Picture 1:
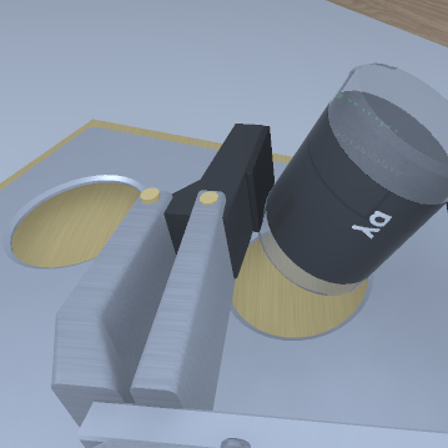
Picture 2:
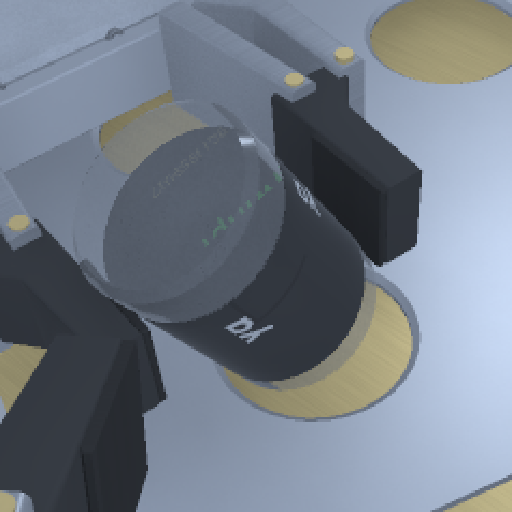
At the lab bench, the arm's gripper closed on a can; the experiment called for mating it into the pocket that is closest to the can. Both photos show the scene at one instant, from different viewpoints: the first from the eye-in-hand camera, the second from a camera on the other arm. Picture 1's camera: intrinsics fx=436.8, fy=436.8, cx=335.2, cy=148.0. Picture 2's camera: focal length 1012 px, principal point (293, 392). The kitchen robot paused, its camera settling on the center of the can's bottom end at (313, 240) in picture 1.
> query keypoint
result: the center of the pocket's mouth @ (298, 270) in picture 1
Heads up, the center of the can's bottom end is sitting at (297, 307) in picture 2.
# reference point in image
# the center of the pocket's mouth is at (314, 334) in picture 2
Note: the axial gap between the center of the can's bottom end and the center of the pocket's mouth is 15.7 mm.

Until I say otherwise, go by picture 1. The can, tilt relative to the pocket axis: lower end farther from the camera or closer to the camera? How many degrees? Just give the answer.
Farther, 7°

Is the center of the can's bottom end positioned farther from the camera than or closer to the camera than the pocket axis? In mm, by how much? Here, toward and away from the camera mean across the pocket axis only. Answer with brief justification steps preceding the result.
Picture 1: lower end at (313, 240), pocket at (298, 270)
Picture 2: lower end at (297, 307), pocket at (314, 334)
Let g be the gap along the axis, d the offset away from picture 1's camera, and s the offset to the right in picture 1
s ≈ 5.6 mm
In picture 1 it looks 9.9 mm out along the axis: 0.63 g + 0.77 d - 0.02 s = 9.9
In picture 2 it looks 6.8 mm out along the axis: 0.64 g - 0.54 d - 0.55 s = 6.8
Solving: g = 15.6 mm, d = 0.2 mm
Final answer: Farther, 0.2 mm

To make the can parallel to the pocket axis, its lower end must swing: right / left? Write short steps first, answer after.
Lower end at (313, 240)
50 mm back along its center line: (395, 142)
If it were straight, that would be at (310, 116)
The difference has a component of 83.5 px right
At about 3.5 px/mm, that's 83.5 / 3.5 = 23.9 mm
Its tail end leans asin(23.9 / 50) = 29° that way, so its lower end points left
Final answer: Right
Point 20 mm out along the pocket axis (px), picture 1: (296, 232)
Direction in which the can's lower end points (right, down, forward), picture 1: [-0.49, 0.67, 0.55]
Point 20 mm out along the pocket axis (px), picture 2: (312, 283)
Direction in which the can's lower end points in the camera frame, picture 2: [0.45, 0.28, 0.85]
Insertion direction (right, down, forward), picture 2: [0.05, 0.59, 0.81]
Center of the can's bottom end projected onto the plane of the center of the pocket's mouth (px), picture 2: (300, 347)
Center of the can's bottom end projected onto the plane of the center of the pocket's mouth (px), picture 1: (314, 269)

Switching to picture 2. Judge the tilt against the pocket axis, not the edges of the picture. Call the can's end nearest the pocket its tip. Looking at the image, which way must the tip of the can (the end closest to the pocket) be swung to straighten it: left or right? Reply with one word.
left

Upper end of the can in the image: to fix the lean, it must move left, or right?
right
